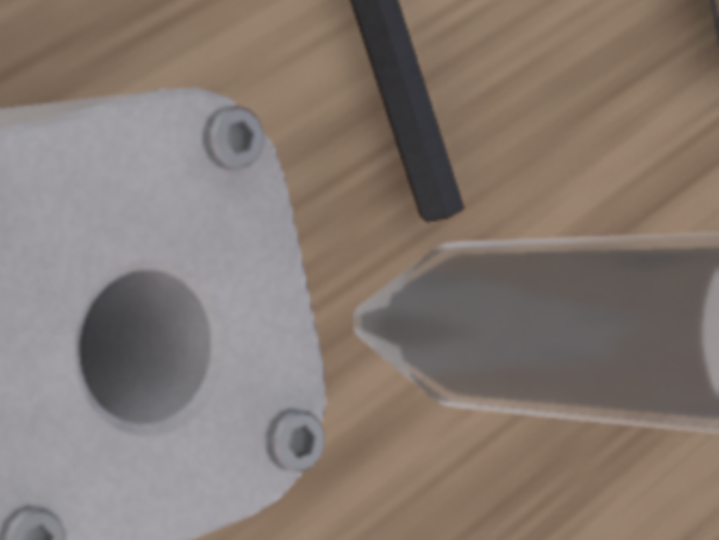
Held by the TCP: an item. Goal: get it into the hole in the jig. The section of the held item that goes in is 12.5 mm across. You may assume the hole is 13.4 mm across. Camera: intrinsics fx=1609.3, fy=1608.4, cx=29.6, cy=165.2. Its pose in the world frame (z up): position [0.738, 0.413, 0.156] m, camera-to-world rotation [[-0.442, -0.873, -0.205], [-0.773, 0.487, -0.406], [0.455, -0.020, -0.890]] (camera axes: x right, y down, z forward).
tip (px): (368, 321)
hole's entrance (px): (152, 347)
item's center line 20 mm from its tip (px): (547, 327)
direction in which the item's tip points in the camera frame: [-0.45, 0.07, 0.89]
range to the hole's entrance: 13.9 cm
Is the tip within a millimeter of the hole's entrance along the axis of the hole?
no
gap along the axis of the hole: 1.36 cm
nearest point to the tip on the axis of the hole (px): (242, 361)
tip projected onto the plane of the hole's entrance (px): (270, 311)
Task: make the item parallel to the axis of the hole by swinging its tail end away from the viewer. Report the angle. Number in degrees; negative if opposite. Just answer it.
0.9
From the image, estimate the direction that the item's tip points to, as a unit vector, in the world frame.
[-0.04, 0.01, -1.00]
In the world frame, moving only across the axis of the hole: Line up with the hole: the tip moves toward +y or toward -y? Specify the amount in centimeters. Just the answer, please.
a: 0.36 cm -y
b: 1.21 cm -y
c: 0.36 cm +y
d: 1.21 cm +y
d
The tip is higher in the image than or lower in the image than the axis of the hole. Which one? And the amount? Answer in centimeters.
higher, 0.44 cm
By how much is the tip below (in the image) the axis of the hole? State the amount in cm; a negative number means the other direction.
-0.44
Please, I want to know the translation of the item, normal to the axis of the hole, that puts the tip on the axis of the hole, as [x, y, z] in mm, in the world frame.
[3.8, 12.1, 0.0]
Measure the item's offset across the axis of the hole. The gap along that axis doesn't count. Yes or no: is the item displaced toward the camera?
No
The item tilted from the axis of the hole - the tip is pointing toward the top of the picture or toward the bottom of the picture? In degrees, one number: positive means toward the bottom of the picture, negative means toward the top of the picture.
2.5
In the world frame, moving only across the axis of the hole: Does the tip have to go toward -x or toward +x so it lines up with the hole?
+x
